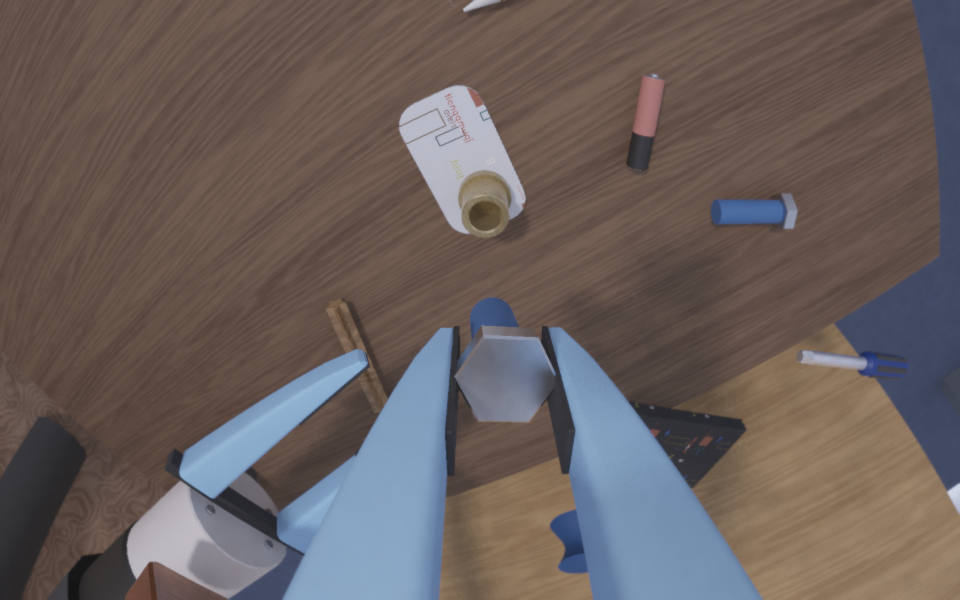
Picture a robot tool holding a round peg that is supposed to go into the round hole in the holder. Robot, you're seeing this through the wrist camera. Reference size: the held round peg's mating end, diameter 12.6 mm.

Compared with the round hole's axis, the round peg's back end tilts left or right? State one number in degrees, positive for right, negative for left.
3.1
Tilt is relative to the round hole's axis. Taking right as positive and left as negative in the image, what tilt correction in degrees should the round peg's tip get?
3.1°
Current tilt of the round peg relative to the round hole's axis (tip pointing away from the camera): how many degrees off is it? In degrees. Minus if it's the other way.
21.7
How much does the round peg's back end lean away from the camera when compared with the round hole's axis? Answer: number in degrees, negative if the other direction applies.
-21.7
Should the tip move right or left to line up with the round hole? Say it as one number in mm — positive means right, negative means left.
-0.8
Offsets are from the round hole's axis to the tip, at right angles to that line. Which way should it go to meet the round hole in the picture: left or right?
Left
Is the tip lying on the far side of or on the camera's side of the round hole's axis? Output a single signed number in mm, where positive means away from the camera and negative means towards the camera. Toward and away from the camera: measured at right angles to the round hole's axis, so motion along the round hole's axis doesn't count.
-6.3
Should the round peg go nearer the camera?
No
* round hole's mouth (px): (485, 217)
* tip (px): (491, 318)
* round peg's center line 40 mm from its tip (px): (504, 371)
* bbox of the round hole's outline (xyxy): [468, 202, 502, 231]
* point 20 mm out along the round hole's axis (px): (486, 238)
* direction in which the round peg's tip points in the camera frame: [-0.04, -0.24, 0.97]
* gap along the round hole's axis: 80.2 mm
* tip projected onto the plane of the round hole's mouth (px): (486, 203)
